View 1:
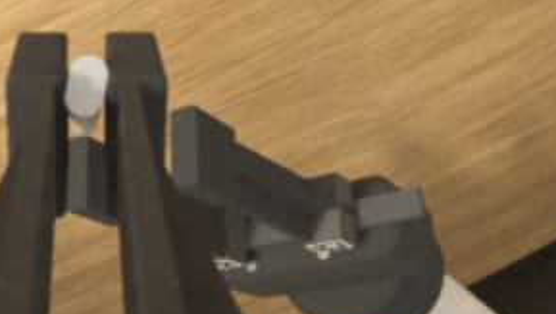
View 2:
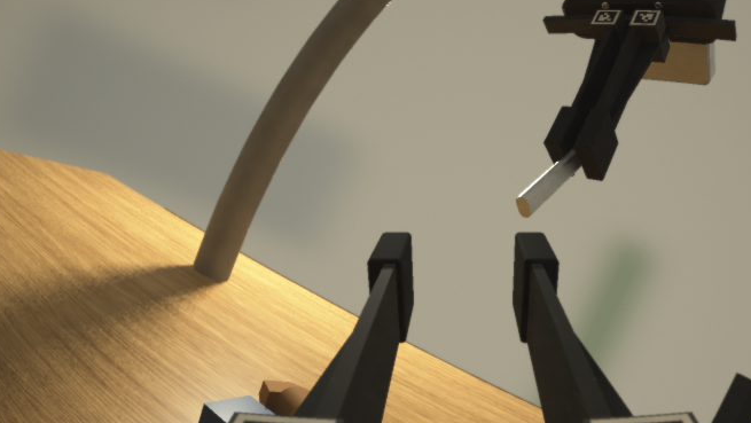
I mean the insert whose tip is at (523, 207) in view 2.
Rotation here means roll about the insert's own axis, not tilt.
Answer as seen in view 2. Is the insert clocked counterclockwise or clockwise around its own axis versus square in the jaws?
Counterclockwise
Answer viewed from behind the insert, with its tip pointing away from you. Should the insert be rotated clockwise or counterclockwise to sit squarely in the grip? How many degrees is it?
Counterclockwise, 9°
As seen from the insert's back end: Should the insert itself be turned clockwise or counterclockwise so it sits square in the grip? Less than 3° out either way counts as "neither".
Counterclockwise
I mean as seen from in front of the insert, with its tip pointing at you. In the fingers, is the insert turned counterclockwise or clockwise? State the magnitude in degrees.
Counterclockwise, 9°
